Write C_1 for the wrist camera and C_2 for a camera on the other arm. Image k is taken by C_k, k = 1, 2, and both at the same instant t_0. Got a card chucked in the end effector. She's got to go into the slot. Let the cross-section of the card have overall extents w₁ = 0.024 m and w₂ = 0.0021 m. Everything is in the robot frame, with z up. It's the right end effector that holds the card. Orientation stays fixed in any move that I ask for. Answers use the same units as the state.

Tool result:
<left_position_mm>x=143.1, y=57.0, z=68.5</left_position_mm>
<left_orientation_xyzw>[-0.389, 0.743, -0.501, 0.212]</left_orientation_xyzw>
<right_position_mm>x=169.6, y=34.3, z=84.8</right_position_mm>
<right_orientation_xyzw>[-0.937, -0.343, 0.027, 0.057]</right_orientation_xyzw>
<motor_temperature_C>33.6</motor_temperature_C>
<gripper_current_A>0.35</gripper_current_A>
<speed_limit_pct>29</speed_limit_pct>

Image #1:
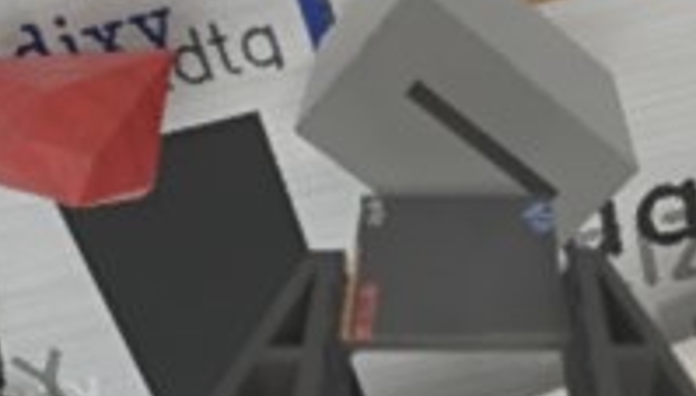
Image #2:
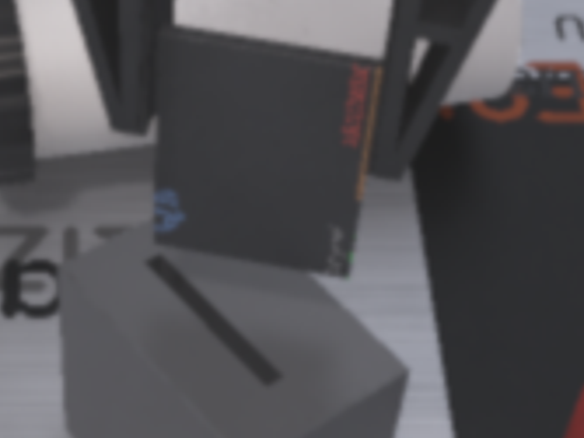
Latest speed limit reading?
29%
